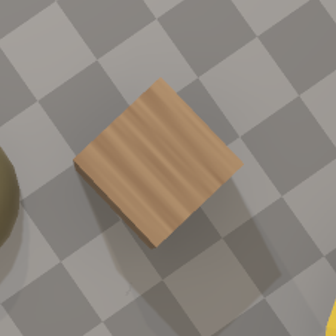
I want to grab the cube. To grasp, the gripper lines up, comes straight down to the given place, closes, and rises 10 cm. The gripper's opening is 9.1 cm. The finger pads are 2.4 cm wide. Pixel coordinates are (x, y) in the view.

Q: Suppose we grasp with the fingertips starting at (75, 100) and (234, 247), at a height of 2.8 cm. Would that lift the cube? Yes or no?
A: Yes
